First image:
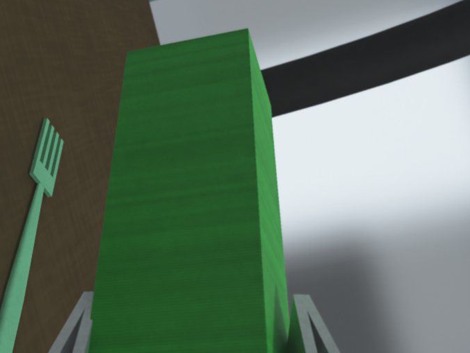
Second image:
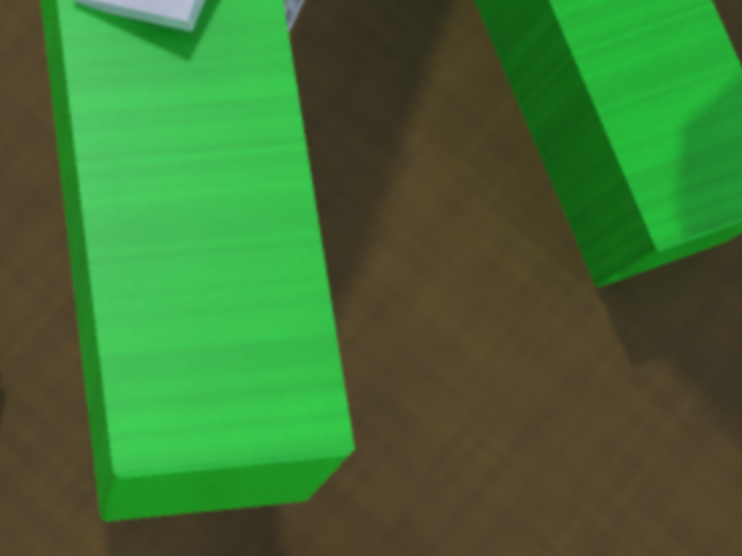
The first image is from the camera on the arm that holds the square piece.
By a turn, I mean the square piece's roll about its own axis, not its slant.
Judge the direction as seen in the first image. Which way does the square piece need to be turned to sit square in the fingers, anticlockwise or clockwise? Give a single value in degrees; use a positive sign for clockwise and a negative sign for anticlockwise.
17
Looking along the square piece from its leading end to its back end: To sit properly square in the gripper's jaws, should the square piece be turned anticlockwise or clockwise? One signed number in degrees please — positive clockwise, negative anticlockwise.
-17
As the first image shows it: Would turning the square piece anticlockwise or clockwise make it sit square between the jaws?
clockwise
